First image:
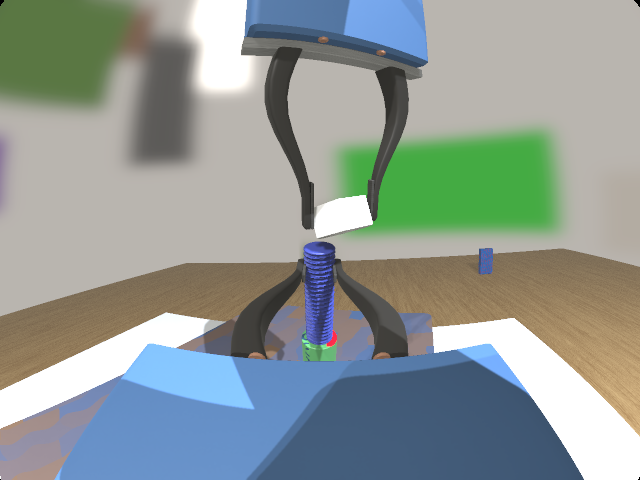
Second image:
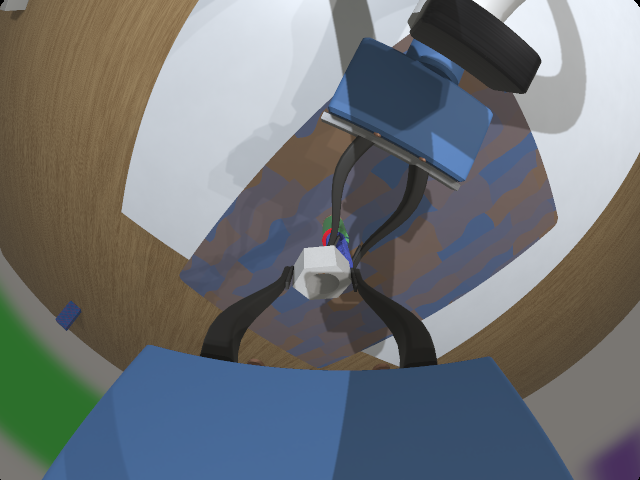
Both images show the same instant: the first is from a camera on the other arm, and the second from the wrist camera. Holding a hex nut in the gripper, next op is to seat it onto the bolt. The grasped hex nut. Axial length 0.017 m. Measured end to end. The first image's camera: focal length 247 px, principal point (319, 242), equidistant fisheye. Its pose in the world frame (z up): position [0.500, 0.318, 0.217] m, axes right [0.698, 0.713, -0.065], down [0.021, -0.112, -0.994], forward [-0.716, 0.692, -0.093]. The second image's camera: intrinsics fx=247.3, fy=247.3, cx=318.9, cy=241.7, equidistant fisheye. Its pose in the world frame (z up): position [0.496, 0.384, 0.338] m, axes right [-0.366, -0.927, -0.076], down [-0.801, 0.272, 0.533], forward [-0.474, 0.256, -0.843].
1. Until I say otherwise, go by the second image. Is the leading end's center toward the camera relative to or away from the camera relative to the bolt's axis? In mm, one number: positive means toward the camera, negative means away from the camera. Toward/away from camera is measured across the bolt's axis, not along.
7.7

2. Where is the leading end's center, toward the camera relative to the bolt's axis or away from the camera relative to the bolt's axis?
toward

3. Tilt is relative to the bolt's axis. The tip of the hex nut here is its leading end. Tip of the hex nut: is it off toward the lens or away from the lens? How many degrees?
Toward the lens, 27°

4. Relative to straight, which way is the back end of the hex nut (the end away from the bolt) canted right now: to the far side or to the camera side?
Far side
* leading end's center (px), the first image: (344, 232)
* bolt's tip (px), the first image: (319, 246)
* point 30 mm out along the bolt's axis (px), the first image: (319, 197)
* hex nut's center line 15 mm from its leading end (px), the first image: (338, 207)
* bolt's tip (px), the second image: (339, 268)
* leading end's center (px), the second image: (320, 263)
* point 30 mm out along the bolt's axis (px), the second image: (342, 287)
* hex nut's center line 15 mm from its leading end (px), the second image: (322, 281)
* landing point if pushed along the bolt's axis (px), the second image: (321, 259)
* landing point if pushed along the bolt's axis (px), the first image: (344, 247)

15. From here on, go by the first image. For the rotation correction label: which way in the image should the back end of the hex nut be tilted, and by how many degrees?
Right, 15°

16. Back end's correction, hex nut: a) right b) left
a
